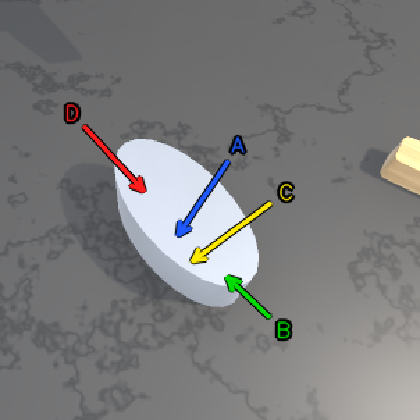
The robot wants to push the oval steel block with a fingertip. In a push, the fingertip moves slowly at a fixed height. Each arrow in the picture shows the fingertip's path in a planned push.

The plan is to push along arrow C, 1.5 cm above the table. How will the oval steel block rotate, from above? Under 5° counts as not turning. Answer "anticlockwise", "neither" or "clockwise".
clockwise

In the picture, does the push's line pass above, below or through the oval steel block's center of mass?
Below it

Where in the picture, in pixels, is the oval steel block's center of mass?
(179, 222)

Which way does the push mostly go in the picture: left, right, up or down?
left

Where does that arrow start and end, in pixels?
From (269, 203) to (192, 260)
